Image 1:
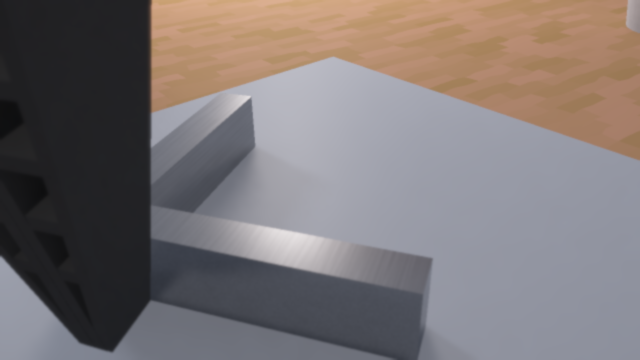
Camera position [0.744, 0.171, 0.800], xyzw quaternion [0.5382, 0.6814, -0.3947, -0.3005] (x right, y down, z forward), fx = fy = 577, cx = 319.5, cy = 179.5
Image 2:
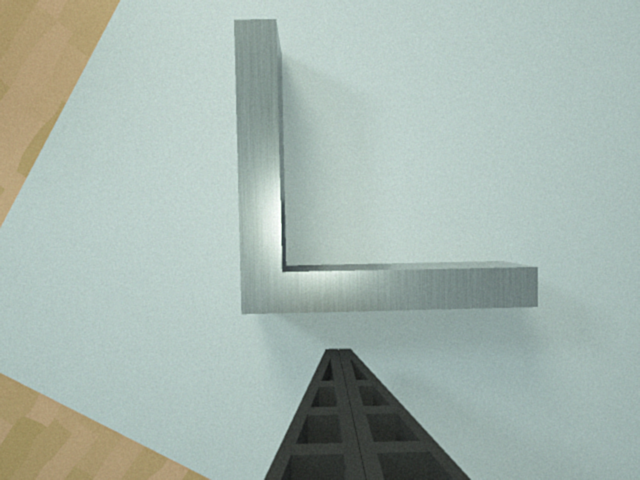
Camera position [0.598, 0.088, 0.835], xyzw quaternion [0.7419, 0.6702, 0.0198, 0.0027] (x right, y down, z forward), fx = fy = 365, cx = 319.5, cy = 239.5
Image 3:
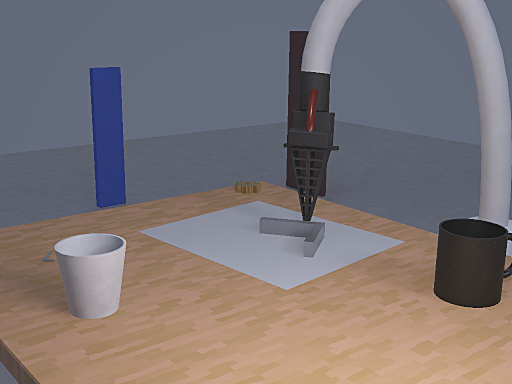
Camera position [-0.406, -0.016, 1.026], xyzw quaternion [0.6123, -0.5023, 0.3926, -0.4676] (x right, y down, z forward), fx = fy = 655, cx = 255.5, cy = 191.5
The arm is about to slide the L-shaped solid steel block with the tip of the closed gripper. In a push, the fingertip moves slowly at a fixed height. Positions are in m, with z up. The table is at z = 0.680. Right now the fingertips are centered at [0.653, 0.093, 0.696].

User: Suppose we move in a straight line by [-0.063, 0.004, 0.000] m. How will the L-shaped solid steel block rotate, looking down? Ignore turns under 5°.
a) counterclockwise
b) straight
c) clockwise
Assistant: b

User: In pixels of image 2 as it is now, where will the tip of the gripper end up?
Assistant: [333, 204]

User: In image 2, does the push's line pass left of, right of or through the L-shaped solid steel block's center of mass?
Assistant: Through it
